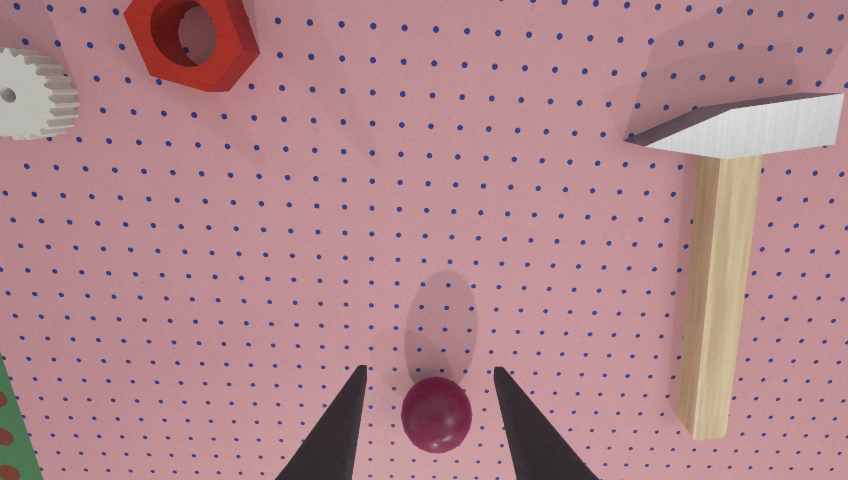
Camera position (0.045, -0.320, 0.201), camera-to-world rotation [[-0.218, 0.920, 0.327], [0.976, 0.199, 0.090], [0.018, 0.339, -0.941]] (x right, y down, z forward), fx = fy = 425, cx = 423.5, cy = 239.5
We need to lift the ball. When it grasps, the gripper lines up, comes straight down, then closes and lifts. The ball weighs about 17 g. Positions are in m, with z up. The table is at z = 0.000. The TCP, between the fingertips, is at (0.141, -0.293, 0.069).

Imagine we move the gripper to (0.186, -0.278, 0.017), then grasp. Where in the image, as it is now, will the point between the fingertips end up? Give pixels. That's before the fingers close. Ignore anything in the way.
(436, 385)

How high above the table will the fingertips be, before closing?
0.017 m

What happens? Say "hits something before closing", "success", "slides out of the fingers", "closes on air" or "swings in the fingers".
slides out of the fingers
